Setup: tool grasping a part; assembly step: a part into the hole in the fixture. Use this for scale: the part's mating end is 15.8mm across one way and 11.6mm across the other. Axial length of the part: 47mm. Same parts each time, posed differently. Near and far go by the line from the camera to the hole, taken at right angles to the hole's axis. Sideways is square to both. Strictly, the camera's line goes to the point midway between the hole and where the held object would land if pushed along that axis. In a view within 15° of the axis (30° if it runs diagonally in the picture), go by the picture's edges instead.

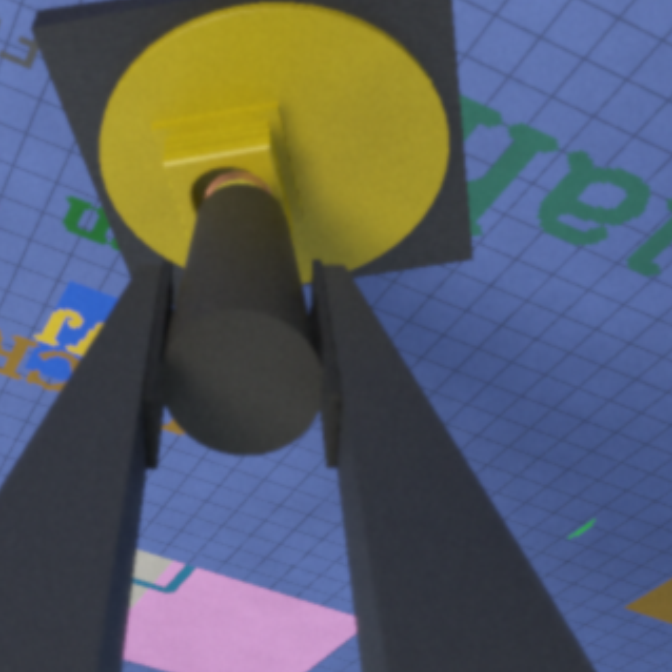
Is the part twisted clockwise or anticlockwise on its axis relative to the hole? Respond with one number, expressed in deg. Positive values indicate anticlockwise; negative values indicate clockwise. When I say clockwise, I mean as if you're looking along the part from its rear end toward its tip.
2.7
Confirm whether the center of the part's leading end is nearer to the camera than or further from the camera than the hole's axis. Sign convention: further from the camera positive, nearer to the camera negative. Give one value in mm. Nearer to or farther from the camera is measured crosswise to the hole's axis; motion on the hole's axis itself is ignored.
-0.5
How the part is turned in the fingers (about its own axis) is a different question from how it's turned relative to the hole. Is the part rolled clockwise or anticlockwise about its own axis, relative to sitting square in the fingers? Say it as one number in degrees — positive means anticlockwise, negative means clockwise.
14.7
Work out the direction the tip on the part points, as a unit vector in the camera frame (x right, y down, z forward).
[-0.02, -0.42, 0.91]
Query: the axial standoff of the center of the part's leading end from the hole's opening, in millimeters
1.8 mm

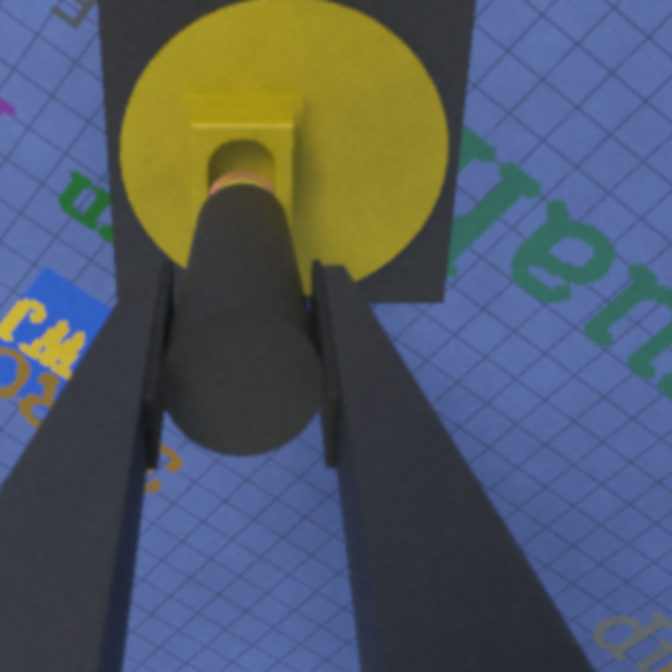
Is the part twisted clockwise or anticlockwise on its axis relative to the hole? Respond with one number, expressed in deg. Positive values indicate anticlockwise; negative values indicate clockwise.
0.0
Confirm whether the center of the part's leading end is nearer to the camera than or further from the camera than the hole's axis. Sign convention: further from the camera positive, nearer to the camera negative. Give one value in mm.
0.0
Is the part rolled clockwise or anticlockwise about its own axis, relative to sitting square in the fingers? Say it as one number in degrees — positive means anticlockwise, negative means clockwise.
0.0
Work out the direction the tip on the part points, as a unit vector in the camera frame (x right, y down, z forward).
[-0.02, -0.42, 0.91]
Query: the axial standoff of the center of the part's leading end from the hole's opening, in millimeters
10.9 mm

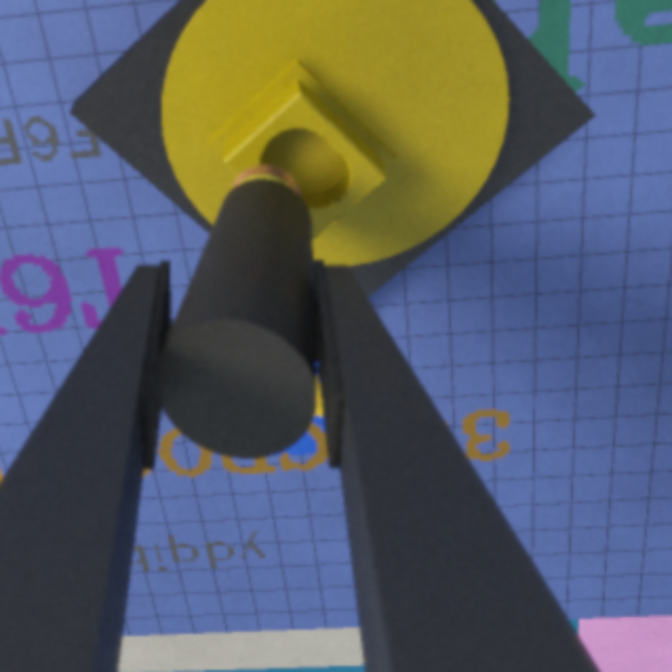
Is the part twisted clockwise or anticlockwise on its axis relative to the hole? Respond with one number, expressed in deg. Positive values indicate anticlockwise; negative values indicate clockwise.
-30.2
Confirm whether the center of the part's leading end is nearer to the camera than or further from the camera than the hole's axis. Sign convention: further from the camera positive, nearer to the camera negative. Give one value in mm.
3.1
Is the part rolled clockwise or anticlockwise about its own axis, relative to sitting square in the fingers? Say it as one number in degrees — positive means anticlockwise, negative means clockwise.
14.8
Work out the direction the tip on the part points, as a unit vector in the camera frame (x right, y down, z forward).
[0.10, -0.46, 0.88]
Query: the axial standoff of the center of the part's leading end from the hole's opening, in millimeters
5.0 mm

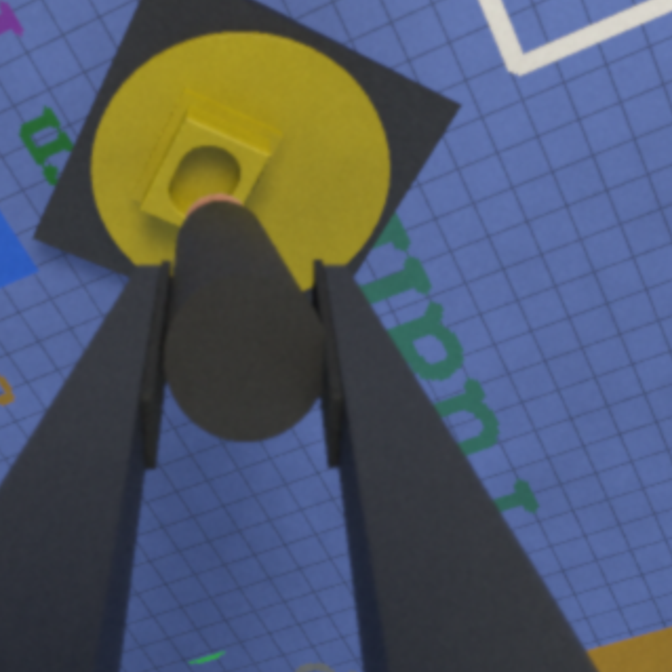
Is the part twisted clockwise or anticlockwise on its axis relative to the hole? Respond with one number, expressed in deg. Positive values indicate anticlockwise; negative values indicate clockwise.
36.5
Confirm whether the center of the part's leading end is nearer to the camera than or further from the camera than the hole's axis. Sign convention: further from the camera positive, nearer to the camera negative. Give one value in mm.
-3.2
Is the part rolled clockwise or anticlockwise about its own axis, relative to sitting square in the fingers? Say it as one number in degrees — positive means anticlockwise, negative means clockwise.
11.1
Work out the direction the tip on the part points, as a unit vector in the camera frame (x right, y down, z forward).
[-0.12, -0.24, 0.96]
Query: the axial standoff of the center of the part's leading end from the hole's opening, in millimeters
26.1 mm

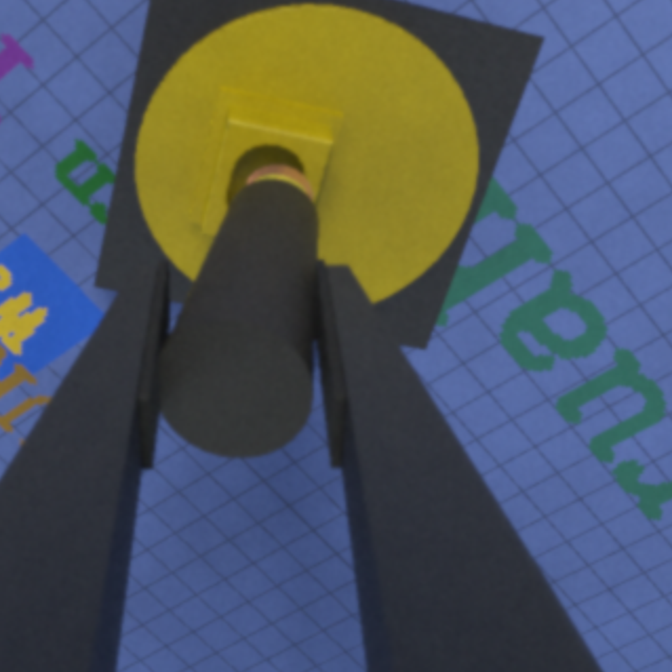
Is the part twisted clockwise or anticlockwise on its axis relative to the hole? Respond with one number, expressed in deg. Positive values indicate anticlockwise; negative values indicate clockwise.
3.5
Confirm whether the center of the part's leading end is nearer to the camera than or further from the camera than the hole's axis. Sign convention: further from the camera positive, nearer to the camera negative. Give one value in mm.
1.2
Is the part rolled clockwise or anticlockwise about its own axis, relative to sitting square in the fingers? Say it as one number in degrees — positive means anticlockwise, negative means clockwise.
-9.3
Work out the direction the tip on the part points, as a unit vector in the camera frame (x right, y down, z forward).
[0.13, -0.47, 0.88]
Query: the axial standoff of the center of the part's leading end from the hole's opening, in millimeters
2.9 mm

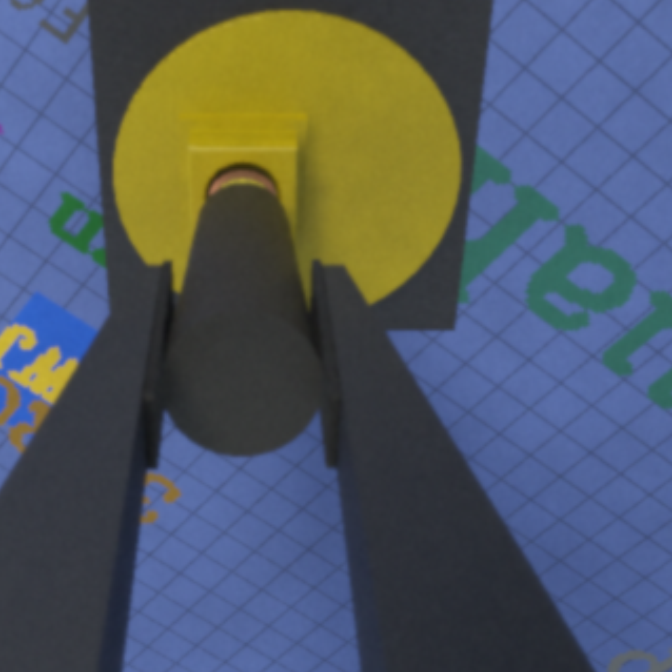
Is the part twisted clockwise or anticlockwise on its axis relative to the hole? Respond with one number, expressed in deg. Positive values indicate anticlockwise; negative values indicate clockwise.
0.0
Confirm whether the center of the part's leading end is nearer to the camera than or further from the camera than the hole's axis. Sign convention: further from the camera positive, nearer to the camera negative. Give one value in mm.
0.3
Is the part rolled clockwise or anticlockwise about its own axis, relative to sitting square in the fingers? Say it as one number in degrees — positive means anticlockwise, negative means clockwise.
0.0
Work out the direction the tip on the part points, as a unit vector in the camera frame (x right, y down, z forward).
[-0.02, -0.42, 0.91]
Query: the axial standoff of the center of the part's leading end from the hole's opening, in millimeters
0.2 mm

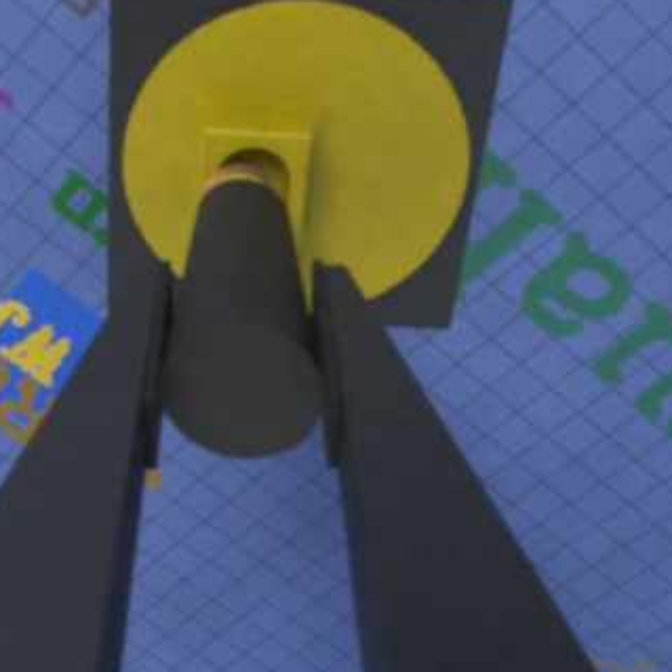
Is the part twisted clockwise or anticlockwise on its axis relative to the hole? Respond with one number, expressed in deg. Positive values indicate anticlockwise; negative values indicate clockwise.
25.0
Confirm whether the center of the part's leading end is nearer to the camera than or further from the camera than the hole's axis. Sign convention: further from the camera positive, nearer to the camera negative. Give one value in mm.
0.9
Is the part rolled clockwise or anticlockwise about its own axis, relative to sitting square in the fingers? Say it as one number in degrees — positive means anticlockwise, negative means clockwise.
21.1
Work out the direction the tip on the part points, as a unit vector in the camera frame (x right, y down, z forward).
[-0.01, -0.47, 0.88]
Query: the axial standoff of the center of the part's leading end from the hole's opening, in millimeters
1.3 mm

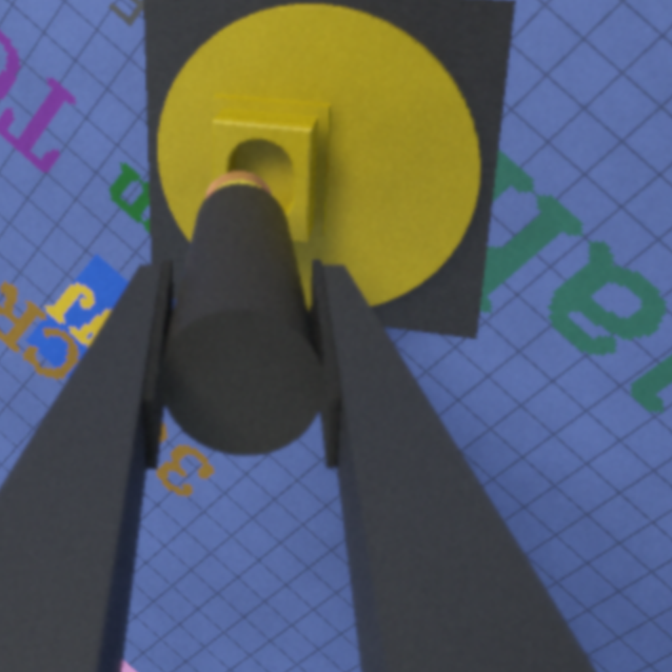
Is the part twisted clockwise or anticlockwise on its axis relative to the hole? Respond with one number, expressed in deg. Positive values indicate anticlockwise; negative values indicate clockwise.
14.2
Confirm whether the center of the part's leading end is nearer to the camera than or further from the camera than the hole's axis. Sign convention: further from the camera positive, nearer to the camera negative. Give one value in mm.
-0.2
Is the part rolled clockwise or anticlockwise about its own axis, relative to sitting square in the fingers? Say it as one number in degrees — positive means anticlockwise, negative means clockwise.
14.2
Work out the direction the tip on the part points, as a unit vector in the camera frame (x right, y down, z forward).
[-0.02, -0.42, 0.91]
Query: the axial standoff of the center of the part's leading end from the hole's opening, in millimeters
13.4 mm
